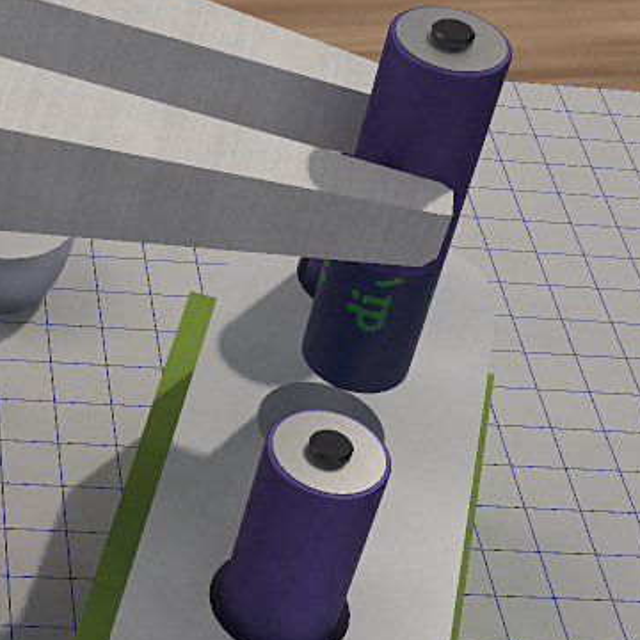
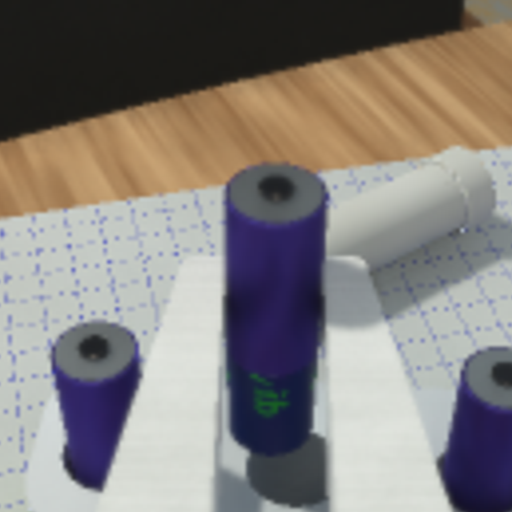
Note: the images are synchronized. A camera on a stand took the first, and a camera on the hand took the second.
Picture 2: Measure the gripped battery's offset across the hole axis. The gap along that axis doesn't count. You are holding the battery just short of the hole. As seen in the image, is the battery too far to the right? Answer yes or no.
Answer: No

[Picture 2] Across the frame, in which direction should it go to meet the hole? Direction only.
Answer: right

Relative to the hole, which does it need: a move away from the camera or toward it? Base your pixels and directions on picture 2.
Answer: toward

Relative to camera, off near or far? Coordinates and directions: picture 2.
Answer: Far
